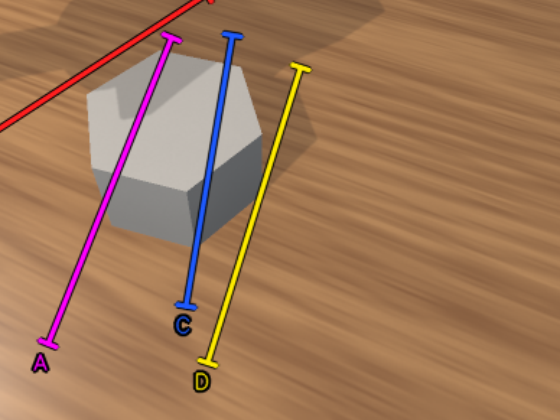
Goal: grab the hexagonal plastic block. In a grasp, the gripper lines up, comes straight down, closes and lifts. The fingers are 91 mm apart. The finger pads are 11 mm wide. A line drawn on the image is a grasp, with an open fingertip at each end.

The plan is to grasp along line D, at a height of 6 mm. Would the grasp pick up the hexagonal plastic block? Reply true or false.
false
